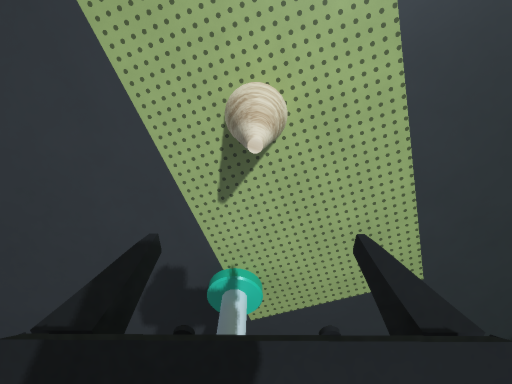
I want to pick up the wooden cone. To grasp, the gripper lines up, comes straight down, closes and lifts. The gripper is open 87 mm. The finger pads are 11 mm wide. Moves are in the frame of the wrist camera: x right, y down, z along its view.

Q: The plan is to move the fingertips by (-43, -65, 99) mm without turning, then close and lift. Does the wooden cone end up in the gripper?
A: No.
